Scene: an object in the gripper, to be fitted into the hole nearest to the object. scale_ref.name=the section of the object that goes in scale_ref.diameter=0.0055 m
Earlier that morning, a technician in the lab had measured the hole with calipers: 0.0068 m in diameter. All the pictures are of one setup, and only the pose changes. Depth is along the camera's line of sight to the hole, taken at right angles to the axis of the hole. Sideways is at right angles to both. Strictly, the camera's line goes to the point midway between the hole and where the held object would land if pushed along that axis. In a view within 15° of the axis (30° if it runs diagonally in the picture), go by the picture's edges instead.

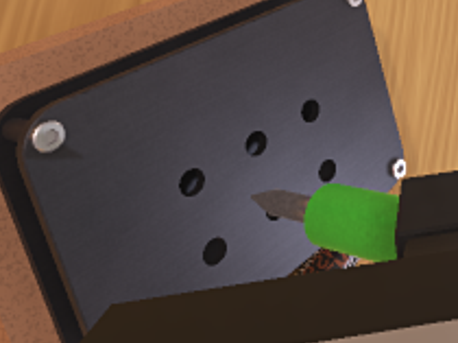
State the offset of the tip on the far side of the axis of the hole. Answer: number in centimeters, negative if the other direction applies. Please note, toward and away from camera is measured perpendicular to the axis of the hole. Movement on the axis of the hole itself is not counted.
0.0

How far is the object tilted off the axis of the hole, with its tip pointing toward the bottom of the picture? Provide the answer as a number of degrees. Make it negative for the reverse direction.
0

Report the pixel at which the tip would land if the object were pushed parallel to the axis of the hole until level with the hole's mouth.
x=192, y=182

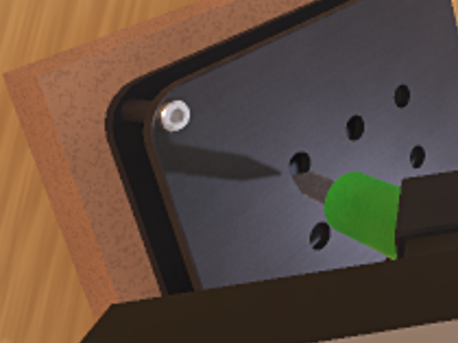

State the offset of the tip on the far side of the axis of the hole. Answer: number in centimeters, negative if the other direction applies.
-0.3

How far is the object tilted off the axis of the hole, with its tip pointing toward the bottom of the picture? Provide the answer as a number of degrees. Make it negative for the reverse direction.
-6

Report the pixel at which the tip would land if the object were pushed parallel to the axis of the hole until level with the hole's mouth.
x=287, y=175

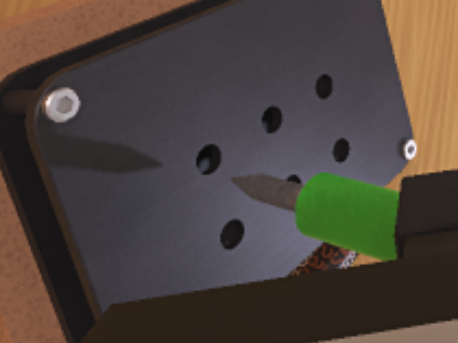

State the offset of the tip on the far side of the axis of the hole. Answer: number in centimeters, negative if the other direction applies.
0.0

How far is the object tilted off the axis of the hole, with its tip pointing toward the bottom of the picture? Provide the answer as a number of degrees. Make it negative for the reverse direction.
-5

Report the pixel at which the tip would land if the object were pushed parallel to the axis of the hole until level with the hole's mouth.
x=203, y=174

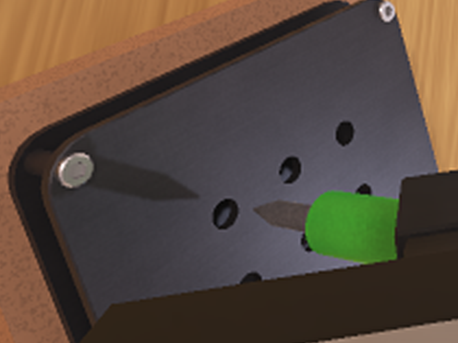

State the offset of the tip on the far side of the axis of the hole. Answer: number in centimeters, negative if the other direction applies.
0.1

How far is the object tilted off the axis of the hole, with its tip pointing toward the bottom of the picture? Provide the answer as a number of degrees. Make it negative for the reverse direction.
1

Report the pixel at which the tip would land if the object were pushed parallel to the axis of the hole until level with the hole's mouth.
x=232, y=204

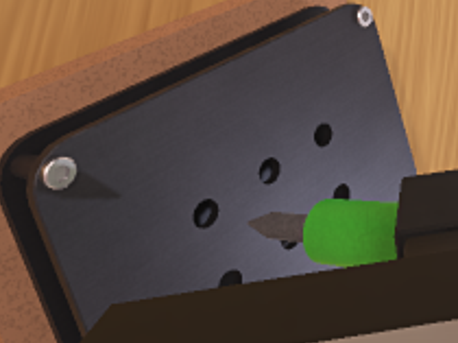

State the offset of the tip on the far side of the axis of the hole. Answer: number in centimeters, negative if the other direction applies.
-0.1

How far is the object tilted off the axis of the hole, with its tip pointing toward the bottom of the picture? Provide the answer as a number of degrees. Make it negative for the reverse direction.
4

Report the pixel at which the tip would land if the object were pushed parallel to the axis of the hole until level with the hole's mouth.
x=202, y=212

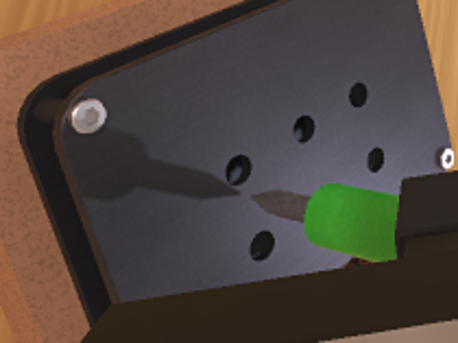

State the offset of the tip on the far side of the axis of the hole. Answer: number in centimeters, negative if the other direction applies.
0.4

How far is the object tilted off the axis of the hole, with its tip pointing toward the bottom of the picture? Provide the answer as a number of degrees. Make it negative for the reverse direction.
0

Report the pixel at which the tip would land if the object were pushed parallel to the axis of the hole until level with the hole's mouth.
x=246, y=195

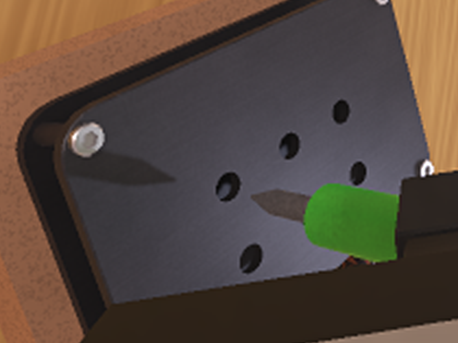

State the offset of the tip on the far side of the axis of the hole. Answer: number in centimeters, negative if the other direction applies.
-0.2

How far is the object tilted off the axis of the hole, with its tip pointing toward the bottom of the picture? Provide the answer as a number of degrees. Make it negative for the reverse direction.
-2

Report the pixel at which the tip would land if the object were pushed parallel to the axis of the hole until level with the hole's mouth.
x=221, y=190

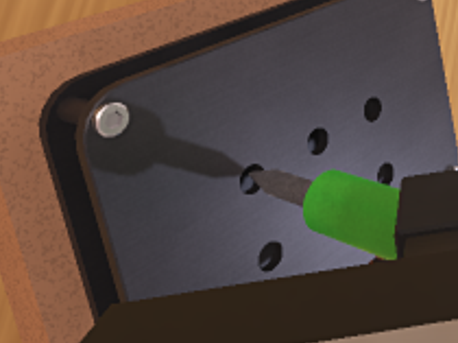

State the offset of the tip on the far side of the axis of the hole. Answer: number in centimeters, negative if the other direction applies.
-0.1

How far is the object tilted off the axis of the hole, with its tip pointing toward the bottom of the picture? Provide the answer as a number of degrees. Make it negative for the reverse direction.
-2

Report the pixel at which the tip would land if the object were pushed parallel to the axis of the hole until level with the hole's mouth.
x=249, y=173
